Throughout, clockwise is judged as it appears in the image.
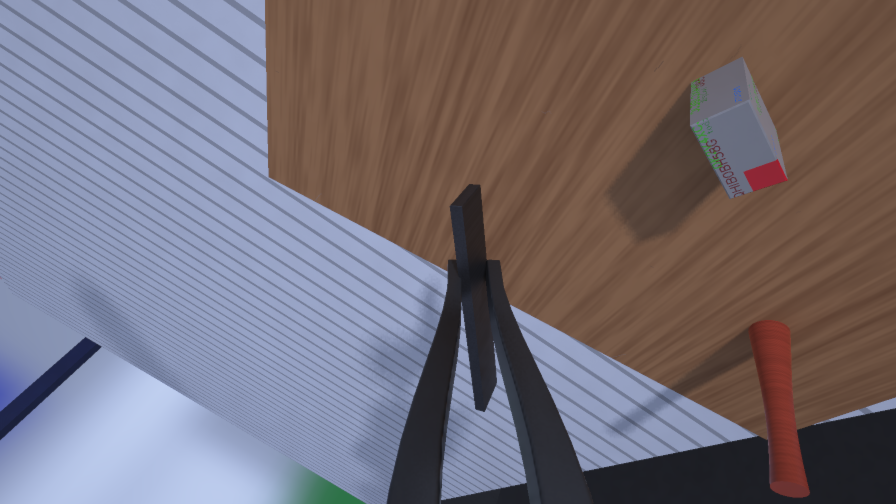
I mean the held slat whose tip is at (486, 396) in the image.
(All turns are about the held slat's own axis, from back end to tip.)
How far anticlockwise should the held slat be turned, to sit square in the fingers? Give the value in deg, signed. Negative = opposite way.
23
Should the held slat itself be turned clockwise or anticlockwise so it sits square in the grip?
anticlockwise
